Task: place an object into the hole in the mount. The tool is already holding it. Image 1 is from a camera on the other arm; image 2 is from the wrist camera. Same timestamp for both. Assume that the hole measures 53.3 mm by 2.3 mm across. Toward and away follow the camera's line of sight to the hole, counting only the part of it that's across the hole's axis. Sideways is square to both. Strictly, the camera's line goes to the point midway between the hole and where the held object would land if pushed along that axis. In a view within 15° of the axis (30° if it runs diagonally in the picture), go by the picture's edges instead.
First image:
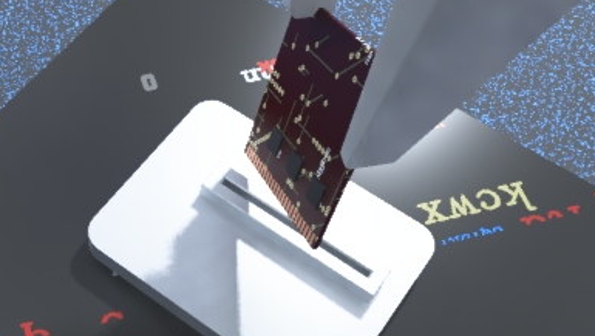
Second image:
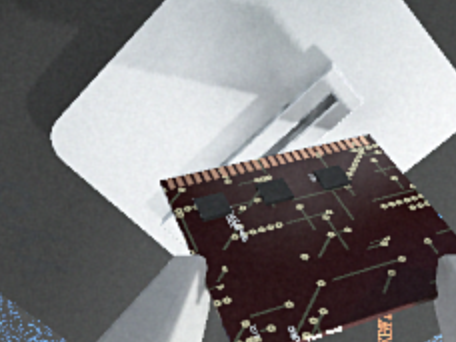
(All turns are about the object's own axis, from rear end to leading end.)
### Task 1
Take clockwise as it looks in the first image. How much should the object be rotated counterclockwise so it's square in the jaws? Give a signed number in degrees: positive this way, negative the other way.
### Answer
4
